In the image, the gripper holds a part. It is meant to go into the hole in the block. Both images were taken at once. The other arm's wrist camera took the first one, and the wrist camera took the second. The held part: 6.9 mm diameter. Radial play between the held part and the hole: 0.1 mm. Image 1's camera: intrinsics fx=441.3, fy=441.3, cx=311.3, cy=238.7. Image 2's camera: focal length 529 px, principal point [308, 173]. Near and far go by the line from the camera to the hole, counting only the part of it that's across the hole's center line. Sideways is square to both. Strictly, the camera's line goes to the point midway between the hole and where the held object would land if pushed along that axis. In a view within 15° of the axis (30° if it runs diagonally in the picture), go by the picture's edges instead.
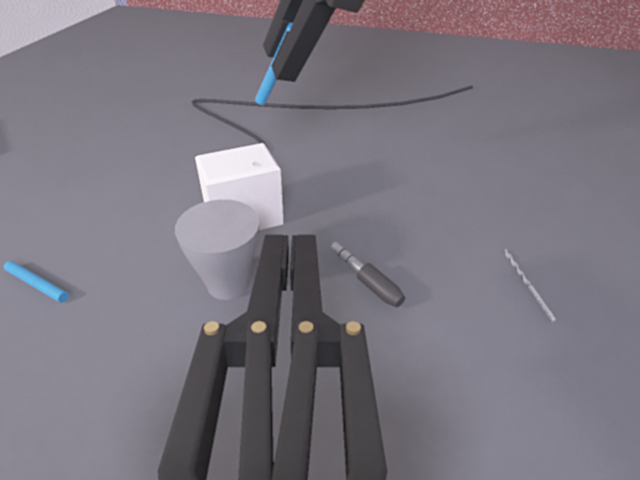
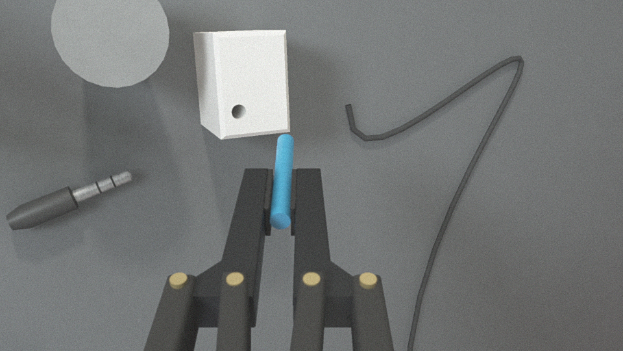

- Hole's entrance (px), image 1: [257, 163]
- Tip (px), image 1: [260, 100]
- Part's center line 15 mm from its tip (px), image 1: [269, 81]
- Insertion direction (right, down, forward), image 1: [0.00, 0.74, 0.67]
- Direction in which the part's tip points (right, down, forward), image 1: [-0.43, 0.49, 0.76]
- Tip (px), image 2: [285, 141]
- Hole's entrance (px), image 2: [238, 112]
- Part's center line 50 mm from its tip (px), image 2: [280, 217]
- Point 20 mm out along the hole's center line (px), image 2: [251, 118]
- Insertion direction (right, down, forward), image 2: [-0.39, -0.24, 0.89]
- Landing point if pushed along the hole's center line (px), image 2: [258, 126]
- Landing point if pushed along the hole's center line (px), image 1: [264, 154]
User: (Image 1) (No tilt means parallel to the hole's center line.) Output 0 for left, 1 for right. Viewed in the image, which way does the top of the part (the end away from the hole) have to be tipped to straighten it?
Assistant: 0
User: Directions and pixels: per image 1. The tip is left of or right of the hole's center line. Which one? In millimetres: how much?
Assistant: Right, 5 mm
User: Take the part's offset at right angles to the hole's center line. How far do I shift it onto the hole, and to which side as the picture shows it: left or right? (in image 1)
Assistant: 5 mm to the left
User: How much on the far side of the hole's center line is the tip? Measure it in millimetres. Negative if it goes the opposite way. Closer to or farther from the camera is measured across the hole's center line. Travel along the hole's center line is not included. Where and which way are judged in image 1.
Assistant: +11
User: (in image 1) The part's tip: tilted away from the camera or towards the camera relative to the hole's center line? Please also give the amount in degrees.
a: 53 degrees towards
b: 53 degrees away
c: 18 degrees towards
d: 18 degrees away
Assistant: d
